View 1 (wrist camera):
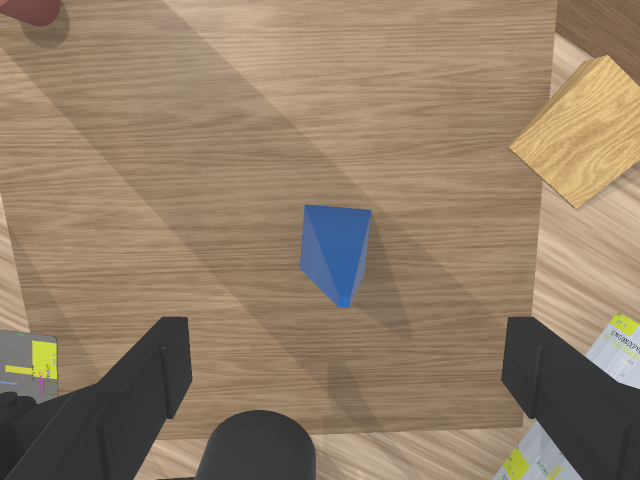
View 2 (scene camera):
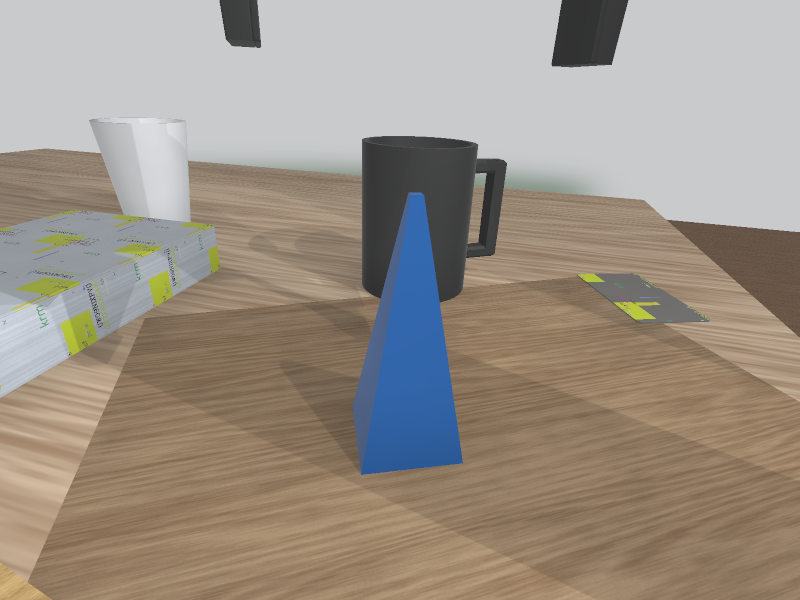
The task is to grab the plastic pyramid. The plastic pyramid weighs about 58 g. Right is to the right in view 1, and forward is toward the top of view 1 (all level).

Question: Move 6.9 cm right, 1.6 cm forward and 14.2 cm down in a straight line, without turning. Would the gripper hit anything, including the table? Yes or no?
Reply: Yes
